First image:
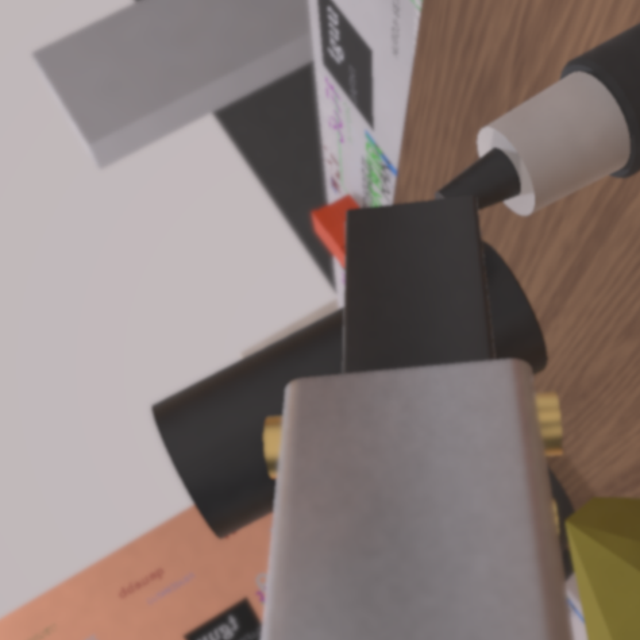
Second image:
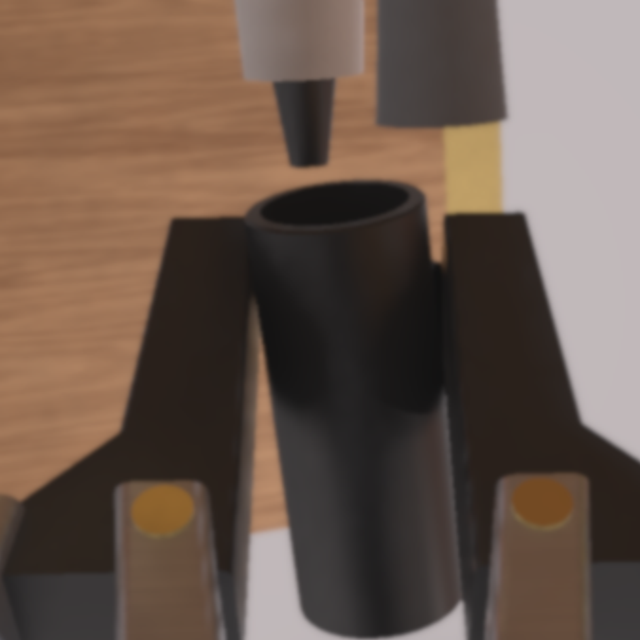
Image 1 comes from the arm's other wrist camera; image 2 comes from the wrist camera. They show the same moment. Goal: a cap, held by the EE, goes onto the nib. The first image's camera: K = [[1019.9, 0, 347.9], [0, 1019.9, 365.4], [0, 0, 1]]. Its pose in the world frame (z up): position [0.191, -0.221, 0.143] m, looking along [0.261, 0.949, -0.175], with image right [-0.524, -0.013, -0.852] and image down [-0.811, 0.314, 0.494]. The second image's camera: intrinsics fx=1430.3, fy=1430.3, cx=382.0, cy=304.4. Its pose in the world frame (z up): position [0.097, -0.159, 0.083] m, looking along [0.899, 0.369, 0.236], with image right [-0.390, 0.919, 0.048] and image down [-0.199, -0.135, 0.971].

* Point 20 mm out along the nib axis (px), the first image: [301, 286]
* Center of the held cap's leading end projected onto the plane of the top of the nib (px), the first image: [520, 297]
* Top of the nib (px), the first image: [443, 206]

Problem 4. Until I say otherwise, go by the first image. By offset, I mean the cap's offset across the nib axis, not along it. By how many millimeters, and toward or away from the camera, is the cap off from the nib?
7.7 mm toward the camera.

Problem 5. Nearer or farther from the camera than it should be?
nearer
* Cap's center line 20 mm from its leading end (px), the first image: [354, 384]
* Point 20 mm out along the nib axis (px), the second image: [320, 355]

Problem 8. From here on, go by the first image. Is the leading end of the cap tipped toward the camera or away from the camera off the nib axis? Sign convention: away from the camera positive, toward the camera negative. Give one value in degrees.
-6

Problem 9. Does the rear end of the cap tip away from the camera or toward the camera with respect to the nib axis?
Away

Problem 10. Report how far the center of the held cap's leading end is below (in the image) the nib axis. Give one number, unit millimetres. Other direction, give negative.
+13.8

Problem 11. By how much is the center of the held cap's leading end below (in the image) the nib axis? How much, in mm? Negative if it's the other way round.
+13.8
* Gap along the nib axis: 1.4 mm
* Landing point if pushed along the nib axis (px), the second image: [333, 187]
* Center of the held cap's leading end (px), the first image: [510, 303]
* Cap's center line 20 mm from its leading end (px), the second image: [358, 403]
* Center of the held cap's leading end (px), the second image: [334, 203]

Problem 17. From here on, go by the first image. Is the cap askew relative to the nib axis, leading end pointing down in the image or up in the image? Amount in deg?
Down, 3°

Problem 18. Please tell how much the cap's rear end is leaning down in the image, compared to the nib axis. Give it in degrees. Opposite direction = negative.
-3
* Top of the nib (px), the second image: [309, 165]

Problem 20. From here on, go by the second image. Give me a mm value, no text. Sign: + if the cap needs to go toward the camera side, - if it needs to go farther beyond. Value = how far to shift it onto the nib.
-15.6

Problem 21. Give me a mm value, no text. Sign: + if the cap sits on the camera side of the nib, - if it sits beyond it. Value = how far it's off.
15.6
